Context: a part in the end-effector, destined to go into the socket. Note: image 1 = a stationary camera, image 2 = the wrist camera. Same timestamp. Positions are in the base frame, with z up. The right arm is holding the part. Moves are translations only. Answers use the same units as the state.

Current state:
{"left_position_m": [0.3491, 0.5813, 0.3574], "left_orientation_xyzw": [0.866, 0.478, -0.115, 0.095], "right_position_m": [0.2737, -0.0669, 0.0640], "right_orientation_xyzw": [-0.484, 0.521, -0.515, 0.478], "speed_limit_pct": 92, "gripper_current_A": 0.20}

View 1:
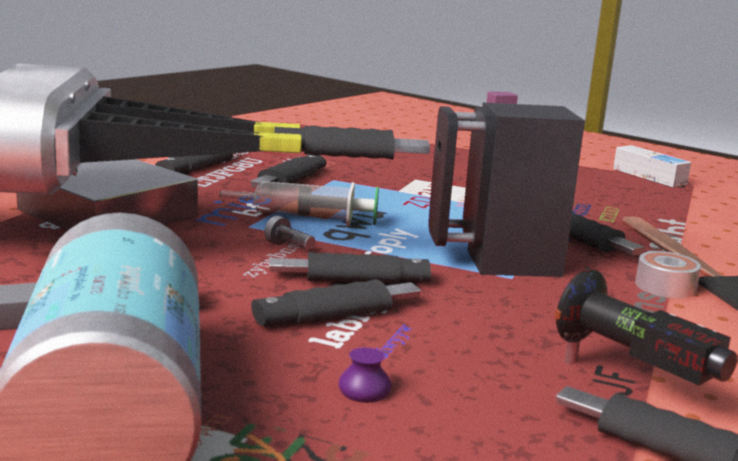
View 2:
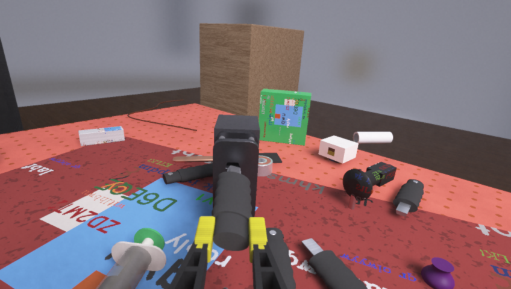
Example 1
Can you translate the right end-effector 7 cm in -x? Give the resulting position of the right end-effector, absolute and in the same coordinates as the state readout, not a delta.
[0.2037, -0.0669, 0.0640]

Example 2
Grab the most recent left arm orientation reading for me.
[0.866, 0.478, -0.115, 0.095]
